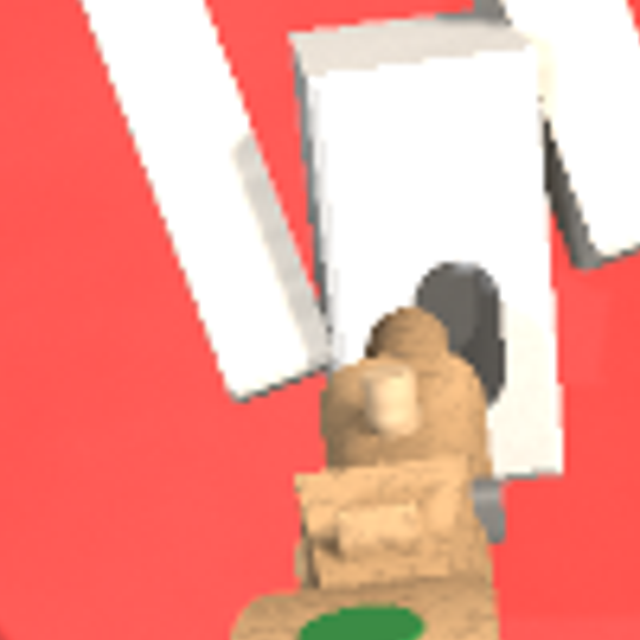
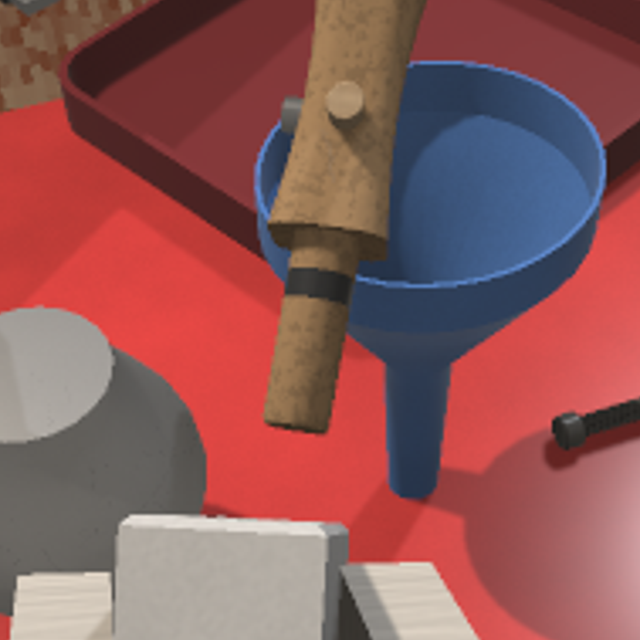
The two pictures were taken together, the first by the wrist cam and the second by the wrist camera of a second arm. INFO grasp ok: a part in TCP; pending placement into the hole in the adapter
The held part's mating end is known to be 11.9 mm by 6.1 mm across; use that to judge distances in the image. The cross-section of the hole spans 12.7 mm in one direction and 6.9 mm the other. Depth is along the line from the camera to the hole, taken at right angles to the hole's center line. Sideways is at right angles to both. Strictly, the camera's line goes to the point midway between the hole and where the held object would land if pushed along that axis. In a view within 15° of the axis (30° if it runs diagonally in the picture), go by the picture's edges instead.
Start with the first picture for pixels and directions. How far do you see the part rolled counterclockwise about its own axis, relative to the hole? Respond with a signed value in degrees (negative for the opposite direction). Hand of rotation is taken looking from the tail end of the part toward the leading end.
2
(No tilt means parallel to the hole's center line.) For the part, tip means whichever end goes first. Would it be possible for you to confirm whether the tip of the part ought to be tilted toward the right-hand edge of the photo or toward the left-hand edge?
It ought to be tilted toward the left-hand edge.
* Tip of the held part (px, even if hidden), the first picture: (411, 382)
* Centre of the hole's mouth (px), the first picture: (459, 340)
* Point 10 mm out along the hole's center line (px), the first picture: (475, 375)
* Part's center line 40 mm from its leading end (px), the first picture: (402, 580)
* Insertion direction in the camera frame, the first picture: [0.00, -0.37, 0.93]
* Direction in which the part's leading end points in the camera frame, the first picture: [0.12, -0.39, 0.91]
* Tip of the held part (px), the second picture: (295, 428)
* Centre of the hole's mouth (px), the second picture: (242, 518)
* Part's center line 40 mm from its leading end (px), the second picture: (369, 9)
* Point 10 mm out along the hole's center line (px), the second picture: (247, 415)
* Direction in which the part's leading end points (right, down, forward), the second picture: [-0.17, 0.98, 0.06]
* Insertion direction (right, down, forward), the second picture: [-0.05, 1.00, 0.04]
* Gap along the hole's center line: 9.0 mm
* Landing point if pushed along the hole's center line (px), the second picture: (290, 521)
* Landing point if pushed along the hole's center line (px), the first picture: (399, 349)
